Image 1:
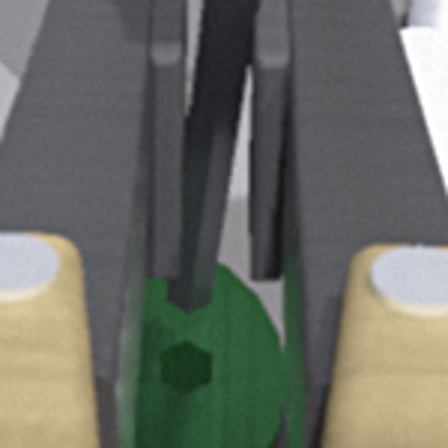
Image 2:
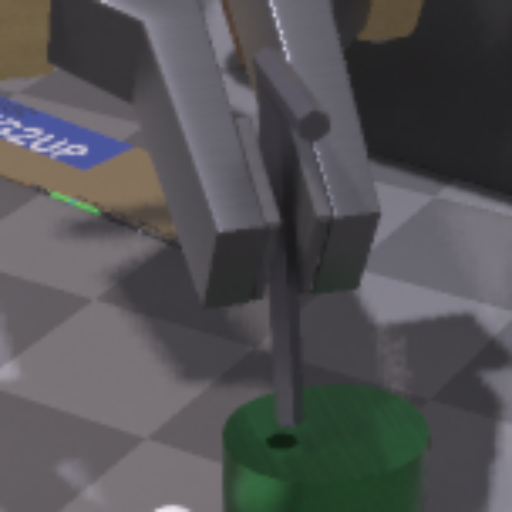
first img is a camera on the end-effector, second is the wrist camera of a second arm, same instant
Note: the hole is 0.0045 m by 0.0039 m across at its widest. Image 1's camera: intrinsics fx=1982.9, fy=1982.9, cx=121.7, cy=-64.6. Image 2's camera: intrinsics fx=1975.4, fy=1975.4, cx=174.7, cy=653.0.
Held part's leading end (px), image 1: (188, 292)
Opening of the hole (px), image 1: (186, 367)
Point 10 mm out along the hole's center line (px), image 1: (188, 302)
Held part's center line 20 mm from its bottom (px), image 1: (210, 144)
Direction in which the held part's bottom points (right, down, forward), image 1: [-0.04, 0.62, 0.78]
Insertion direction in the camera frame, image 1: [0.01, 0.62, 0.78]
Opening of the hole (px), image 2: (282, 441)
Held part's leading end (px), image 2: (289, 421)
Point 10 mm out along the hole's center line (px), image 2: (282, 374)
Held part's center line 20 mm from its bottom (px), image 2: (282, 280)
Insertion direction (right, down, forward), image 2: [0.03, 0.78, 0.62]
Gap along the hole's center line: 5 mm
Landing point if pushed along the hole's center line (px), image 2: (289, 455)
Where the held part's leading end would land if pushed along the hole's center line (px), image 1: (187, 325)
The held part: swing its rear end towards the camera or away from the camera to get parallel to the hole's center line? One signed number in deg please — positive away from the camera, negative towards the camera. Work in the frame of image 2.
1
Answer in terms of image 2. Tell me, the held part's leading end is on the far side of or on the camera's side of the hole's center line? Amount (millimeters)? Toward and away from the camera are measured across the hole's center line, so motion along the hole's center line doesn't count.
3 mm to the camera's side
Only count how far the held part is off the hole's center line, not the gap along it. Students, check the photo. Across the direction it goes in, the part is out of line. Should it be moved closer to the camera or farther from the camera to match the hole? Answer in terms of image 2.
Farther
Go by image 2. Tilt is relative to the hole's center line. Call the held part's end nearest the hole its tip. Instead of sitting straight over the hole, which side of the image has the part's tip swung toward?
Right
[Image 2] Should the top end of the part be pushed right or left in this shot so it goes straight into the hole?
Right.
